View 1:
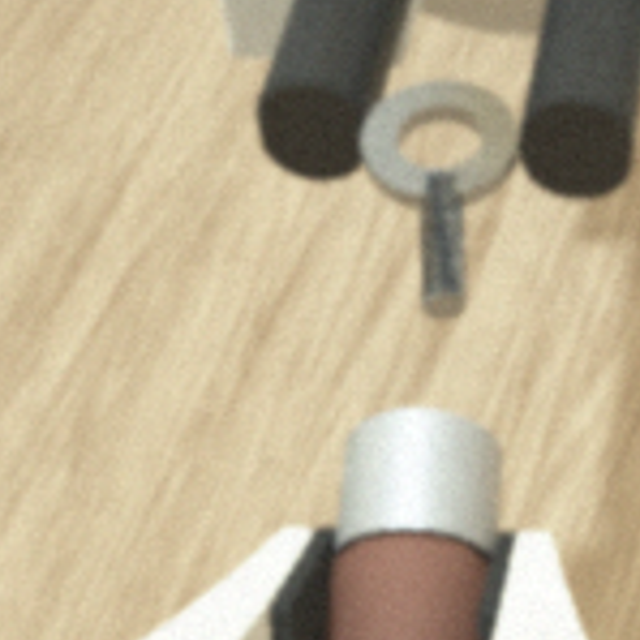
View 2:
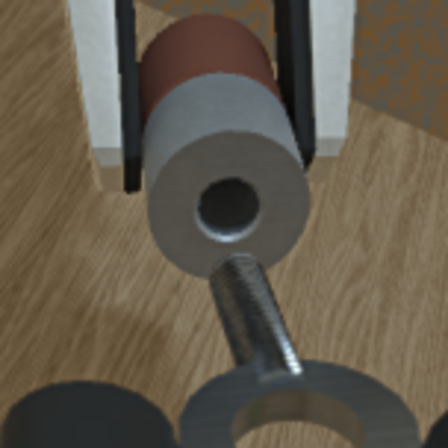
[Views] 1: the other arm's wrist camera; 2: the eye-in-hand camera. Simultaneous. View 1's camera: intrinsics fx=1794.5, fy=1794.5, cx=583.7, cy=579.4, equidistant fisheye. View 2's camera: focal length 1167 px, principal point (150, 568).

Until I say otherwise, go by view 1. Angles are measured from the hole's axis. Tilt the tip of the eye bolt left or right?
Left

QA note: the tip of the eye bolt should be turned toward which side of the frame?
Left

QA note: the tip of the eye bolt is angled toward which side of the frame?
Right

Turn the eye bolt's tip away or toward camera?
away

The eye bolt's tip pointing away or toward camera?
toward

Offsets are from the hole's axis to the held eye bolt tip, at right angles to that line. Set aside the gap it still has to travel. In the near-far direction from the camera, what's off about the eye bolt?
It's too near the camera.

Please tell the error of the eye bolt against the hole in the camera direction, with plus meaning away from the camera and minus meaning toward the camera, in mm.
-2.5 mm

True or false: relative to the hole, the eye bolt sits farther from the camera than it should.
False

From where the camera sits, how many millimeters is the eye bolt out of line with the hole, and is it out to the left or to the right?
0.8 mm, to the right
